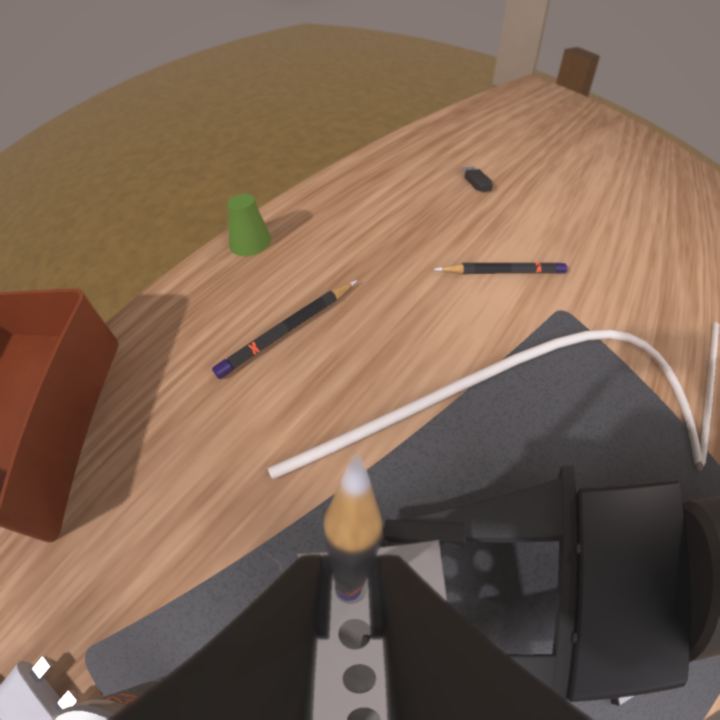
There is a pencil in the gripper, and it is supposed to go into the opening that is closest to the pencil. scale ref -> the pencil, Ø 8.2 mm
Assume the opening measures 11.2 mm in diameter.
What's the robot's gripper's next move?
Swing the pencil's back end 6.3 degrees toward the bottom of the picture, pivoting on its leading end. Then slide it straight in.
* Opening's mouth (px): (350, 588)
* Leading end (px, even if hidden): (348, 589)
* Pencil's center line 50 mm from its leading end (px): (350, 566)
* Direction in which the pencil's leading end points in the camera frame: [-0.01, 0.64, 0.77]
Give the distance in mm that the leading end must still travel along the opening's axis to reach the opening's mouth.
Hard to tell from nearly end-on: probably 0 to 11 mm. A look from the side would settle it.
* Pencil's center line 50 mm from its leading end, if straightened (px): (347, 592)
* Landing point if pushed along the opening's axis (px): (348, 589)
